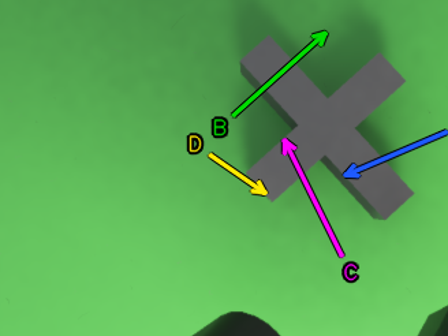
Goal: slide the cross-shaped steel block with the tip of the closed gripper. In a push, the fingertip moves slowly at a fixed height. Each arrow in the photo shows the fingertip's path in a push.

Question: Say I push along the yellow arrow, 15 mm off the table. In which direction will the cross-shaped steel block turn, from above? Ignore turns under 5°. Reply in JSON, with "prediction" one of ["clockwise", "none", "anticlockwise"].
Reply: {"prediction": "anticlockwise"}
